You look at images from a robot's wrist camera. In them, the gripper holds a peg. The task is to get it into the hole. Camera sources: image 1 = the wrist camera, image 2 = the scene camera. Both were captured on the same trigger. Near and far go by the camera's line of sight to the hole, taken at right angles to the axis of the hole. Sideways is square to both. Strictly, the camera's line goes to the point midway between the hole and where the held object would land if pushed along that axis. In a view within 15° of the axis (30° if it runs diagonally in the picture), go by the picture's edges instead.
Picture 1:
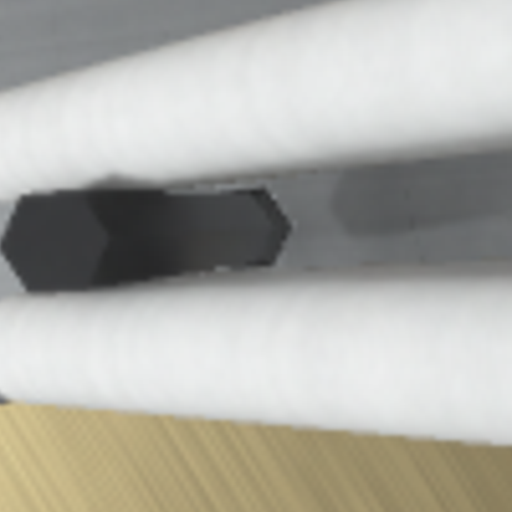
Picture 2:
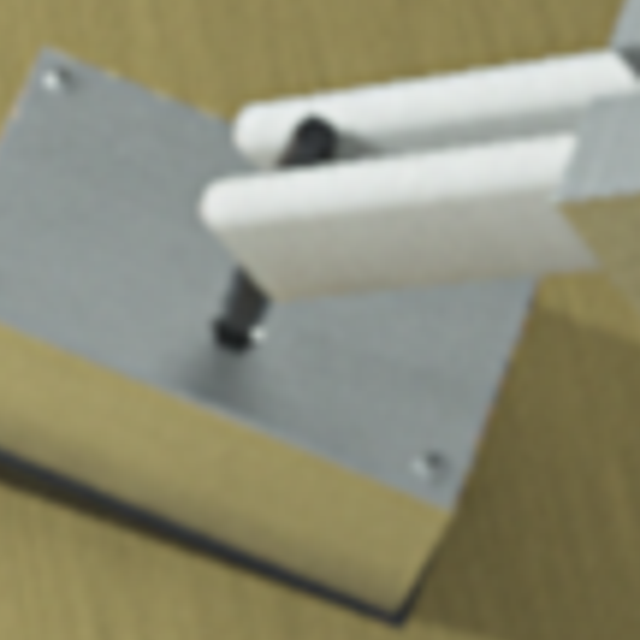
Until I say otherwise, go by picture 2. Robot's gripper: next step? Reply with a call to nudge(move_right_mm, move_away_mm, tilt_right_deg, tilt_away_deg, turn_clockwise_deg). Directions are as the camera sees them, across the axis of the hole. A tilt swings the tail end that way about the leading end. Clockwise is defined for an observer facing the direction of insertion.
nudge(0.1, 0.0, 0, 0, 0)
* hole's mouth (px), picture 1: [248, 228]
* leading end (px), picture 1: [234, 230]
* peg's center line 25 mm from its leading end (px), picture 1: [168, 234]
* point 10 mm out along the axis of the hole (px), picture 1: [225, 230]
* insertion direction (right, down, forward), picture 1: [0.38, -0.14, 0.92]
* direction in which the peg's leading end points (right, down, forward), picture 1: [0.38, -0.13, 0.92]
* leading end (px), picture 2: [241, 314]
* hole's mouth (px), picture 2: [235, 331]
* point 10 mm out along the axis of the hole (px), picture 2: [248, 300]
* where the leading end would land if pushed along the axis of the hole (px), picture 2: [234, 330]
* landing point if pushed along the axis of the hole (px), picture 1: [246, 228]
